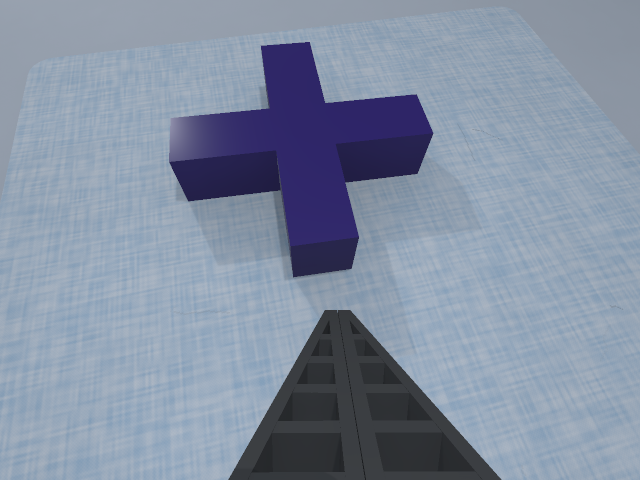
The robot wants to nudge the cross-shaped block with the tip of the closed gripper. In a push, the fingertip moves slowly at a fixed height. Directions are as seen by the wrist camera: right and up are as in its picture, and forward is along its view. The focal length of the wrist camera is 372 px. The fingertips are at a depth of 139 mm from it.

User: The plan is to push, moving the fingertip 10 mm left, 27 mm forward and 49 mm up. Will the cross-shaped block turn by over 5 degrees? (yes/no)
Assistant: no

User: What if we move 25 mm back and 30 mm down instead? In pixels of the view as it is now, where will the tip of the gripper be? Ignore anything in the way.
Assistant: [341, 432]

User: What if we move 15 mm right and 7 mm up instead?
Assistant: [376, 298]

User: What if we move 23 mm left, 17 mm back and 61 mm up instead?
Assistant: [269, 141]

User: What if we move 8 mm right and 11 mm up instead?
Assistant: [360, 287]

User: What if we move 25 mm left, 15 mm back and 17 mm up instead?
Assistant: [265, 275]
